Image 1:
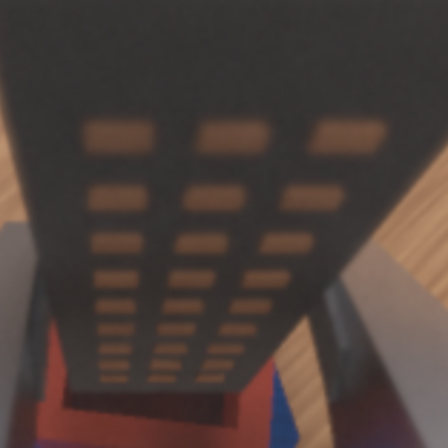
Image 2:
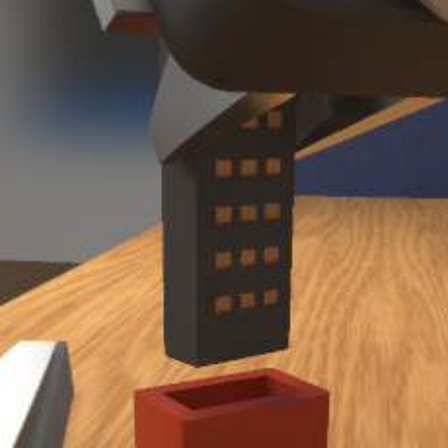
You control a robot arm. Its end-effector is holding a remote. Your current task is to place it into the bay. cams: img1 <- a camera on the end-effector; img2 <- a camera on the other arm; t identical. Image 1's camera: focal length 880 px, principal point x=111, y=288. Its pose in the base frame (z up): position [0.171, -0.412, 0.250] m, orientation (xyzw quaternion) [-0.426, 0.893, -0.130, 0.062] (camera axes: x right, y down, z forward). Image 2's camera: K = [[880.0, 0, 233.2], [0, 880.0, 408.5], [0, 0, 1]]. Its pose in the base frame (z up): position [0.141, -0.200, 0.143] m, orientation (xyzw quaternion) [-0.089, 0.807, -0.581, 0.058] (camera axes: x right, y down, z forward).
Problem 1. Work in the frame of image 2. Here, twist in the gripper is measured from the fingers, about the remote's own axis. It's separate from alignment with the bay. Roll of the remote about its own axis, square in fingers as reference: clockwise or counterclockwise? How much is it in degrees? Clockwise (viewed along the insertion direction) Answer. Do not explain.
0 degrees
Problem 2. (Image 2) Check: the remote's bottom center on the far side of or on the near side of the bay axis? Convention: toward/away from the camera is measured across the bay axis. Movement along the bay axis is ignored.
far side
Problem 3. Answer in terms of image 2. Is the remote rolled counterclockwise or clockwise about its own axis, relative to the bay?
counterclockwise
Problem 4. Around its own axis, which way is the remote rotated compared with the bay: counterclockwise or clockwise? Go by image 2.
counterclockwise
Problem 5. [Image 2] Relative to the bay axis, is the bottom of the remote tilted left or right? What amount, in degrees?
0 degrees
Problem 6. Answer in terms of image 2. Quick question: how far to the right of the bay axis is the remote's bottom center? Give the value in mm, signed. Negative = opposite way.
-1.4
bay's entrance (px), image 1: x=153, y=375
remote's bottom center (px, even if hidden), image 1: x=156, y=353
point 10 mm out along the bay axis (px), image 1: x=156, y=365
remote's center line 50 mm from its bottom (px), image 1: x=173, y=280
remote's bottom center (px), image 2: x=227, y=353
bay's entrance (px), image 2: x=232, y=391
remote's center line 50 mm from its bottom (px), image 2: x=229, y=177
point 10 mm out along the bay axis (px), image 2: x=232, y=358
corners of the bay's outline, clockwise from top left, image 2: x=161, y=393, x=266, y=375, x=302, y=390, x=192, y=410
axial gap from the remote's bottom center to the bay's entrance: 11.1 mm
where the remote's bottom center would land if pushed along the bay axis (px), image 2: x=227, y=389
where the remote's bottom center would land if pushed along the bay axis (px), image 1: x=154, y=364
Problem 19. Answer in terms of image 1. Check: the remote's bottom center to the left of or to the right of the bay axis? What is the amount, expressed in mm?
right, 0.1 mm
